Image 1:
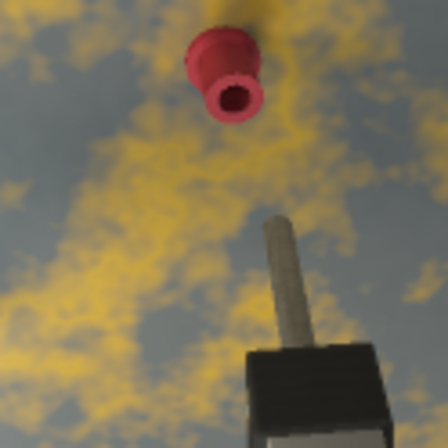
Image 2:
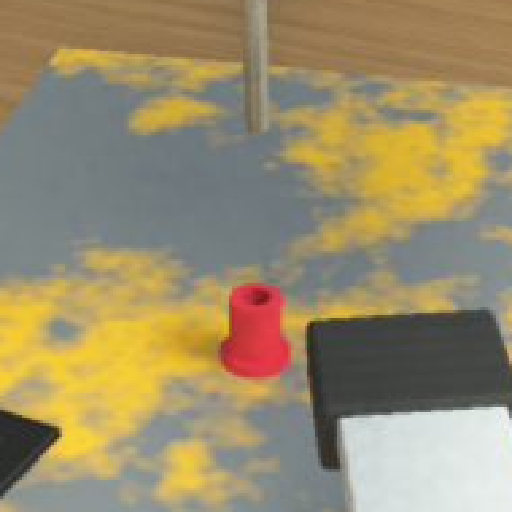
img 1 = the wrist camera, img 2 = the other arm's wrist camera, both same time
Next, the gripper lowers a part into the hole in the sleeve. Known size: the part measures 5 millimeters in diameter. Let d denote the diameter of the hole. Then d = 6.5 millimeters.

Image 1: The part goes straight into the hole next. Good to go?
No. Tilt the part's back end 5 degrees to the right and 4 degrees away from the viewer, pivoting on its leading end. Then guide it straight in.
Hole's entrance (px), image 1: (234, 99)
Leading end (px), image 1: (277, 228)
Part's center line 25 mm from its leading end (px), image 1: (295, 330)
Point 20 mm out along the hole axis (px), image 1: (253, 157)
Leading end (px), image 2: (257, 127)
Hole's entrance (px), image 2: (255, 296)
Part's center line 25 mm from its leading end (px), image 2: (253, 17)
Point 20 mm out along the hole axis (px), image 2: (256, 215)
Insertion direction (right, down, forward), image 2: [-0.03, 0.87, 0.49]
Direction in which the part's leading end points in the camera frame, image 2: [0.00, 0.82, 0.57]
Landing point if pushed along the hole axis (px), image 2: (255, 295)
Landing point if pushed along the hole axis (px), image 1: (237, 99)

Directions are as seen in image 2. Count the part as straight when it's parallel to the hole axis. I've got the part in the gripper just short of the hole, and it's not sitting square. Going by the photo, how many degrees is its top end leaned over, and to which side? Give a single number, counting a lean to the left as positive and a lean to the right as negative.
2°
